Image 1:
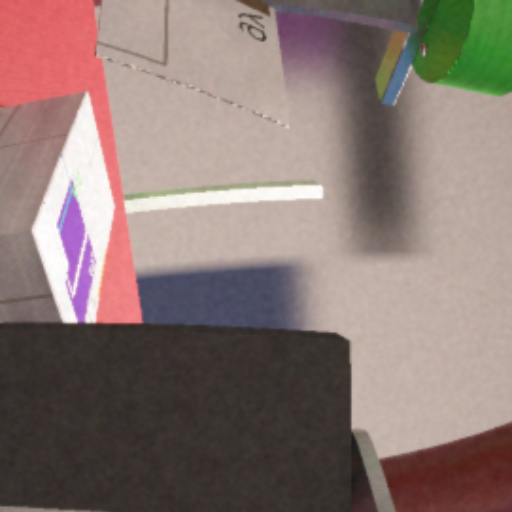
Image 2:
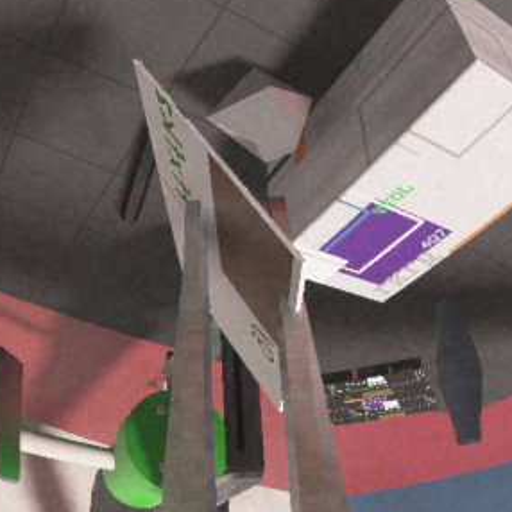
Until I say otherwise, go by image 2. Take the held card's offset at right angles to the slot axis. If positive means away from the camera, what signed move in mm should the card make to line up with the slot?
+4.8 mm
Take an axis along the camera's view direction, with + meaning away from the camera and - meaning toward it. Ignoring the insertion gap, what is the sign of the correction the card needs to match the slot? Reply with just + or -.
+
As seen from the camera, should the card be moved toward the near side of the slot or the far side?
far
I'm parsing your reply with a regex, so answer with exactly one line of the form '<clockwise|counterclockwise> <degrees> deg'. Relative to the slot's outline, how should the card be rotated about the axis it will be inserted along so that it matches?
clockwise 30 deg
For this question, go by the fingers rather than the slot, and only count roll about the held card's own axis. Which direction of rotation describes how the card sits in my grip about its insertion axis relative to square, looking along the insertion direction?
Counterclockwise
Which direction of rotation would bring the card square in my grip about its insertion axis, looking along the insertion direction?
Clockwise
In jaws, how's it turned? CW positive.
-30°
